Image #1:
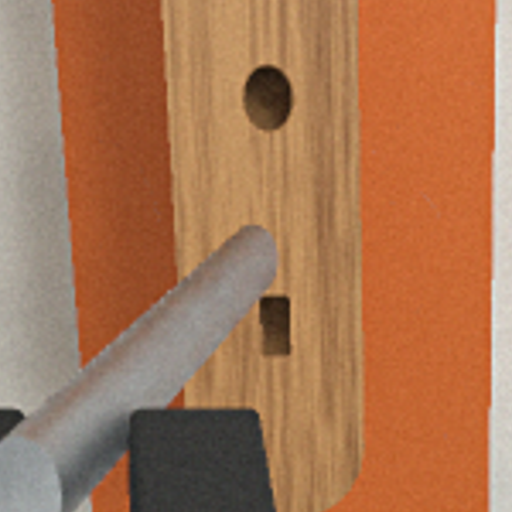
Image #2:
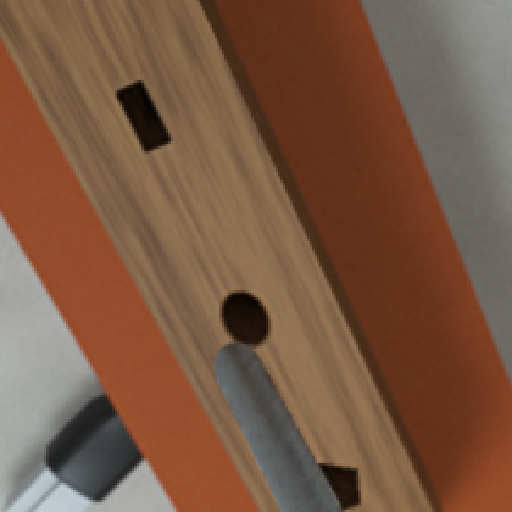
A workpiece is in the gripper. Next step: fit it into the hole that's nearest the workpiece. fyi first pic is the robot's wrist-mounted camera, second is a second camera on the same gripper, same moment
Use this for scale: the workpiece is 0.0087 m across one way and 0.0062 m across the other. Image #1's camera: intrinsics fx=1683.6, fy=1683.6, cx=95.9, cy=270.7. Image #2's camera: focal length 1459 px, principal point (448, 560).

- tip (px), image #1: (251, 261)
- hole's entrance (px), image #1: (267, 99)
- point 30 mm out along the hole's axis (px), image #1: (259, 164)
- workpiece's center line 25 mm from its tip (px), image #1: (205, 307)
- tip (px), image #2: (239, 371)
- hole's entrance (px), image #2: (245, 319)
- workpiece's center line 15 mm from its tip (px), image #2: (272, 434)
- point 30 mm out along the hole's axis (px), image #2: (260, 410)
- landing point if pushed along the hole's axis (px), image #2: (223, 261)
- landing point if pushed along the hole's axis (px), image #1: (262, 167)

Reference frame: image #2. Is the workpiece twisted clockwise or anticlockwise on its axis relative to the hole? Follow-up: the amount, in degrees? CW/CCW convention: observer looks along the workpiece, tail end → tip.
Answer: 5 deg clockwise

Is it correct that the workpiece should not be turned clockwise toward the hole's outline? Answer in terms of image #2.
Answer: Yes

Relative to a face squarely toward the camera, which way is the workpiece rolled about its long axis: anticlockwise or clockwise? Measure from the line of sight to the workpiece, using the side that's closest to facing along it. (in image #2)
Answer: clockwise

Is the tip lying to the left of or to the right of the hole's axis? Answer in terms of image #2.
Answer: left

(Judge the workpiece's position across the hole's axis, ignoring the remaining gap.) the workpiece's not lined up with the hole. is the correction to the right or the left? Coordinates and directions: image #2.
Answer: to the right

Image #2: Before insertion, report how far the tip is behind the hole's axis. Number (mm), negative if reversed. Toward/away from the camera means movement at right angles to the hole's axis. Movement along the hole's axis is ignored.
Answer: -9.5

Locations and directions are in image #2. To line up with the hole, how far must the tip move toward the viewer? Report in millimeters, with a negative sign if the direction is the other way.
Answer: -9.5

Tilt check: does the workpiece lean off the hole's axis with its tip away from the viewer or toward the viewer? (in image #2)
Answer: toward

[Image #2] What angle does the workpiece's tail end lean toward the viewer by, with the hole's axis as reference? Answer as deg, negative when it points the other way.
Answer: -6

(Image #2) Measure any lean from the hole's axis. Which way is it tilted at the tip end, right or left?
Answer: left

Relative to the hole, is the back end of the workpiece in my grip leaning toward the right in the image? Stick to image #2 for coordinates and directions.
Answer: Yes

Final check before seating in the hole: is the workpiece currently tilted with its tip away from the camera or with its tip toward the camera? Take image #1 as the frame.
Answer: It is tilted with its tip 8° away from the camera.

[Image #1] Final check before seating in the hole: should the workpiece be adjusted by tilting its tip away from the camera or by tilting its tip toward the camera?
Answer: It should be adjusted by tilting its tip 8° toward the camera.
